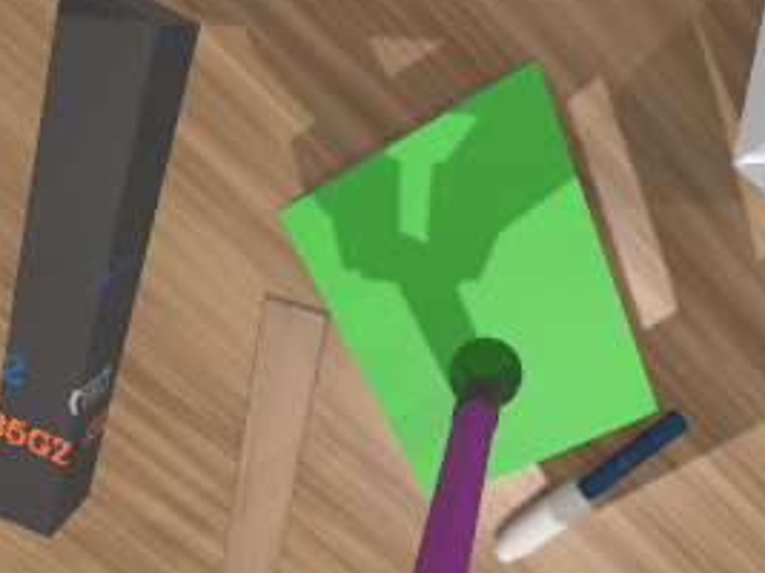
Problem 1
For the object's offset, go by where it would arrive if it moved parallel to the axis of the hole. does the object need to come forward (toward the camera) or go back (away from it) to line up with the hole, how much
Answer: forward, 5 mm

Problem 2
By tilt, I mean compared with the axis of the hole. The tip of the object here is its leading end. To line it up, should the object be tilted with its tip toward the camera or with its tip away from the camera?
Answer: Tilt it 5° with its tip away from the camera.

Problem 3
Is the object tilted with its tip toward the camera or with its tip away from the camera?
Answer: It's tilted 5° with its tip toward the camera.

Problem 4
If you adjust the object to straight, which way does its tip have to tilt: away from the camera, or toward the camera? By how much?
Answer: Away from the camera, 5 degrees

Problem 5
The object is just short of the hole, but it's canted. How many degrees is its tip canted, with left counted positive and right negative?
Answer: -3°

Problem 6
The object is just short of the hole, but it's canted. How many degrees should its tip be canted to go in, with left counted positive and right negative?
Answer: +3°

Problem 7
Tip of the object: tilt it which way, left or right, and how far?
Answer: 3° to the left
